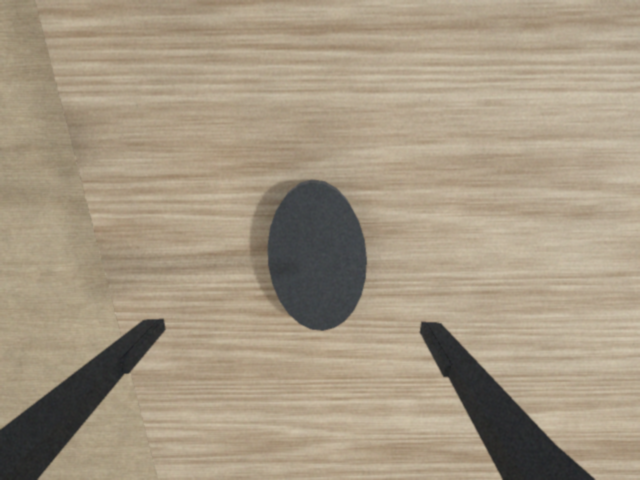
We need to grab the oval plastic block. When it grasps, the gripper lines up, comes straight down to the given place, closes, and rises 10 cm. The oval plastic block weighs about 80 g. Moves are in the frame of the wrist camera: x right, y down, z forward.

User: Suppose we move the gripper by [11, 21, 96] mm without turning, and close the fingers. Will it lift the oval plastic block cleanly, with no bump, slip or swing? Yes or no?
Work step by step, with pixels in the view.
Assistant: Open fingertips: [250, 314] and [390, 316]
Their height above the table: 4 mm
Way in: clear.
The fingers overlap it by 14 mm from their tips.
They only catch its edge, so the first finger pushes it aside.
Answer: No

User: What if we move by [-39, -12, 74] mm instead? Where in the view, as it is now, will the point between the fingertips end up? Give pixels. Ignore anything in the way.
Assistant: [244, 273]

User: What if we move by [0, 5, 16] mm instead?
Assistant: [296, 327]

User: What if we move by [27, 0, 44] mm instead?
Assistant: [349, 302]

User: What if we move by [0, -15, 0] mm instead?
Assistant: [292, 287]

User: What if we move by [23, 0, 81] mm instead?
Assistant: [338, 290]

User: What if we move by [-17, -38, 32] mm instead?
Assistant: [264, 233]

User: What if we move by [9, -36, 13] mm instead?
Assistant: [315, 236]
